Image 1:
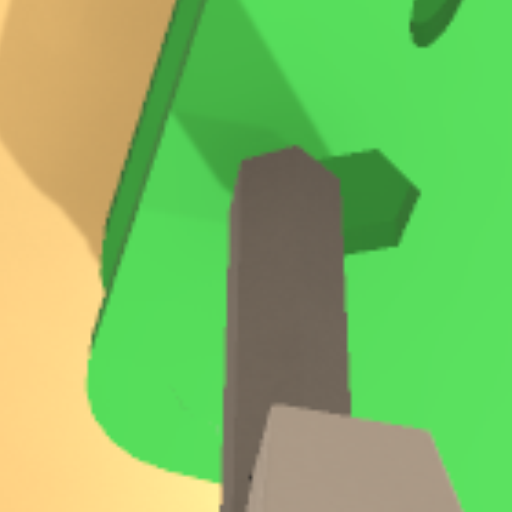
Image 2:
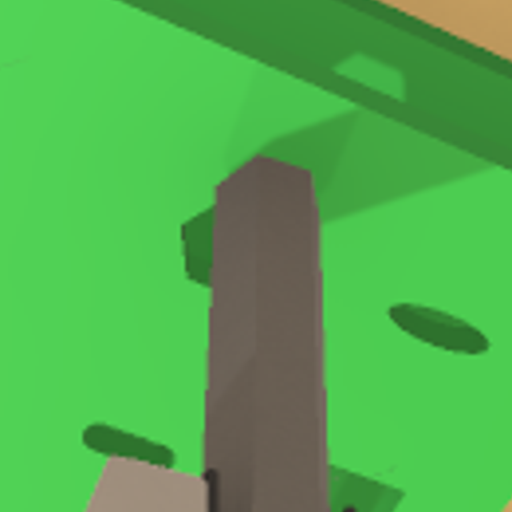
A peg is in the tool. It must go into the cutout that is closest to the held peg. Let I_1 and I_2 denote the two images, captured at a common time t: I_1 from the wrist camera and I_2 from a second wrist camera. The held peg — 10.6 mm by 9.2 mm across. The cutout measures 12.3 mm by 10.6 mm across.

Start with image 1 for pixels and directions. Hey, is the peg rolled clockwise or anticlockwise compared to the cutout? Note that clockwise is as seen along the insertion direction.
Anticlockwise
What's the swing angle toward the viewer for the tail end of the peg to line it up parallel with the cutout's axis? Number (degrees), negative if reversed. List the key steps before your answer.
If it were straight, the peg would be seen about 30° from end-on
It's seen about 32° from end-on
Its tail end leans 32 - 30 = 2° away from the viewer, so its tip points toward the viewer
So: +2
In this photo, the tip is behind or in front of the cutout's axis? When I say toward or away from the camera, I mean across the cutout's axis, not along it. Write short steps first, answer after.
Image 1: tip at [284, 190], cutout at [355, 204]
Image 2: tip at [268, 199], cutout at [237, 248]
Let g be the gap along the axis, d the offset away from image 1's camera, and s the offset to the right in image 1
s ≈ -6.5 mm
In image 1 it looks -1.6 mm out along the axis: 0.51 g + 0.86 d + 0.03 s = -1.6
In image 2 it looks 3.0 mm across the axis (right is positive): -1.0 d - 0.09 s = 3.0
Solving: g = 1.3 mm, d = -2.4 mm
So: In front
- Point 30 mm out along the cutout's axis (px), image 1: [367, 393]
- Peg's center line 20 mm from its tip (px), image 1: [285, 316]
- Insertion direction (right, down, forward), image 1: [-0.04, -0.64, 0.77]
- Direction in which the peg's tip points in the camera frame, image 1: [-0.04, -0.65, 0.76]
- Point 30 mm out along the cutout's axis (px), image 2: [239, 434]
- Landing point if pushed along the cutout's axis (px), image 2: [268, 192]
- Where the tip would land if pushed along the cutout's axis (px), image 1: [284, 183]
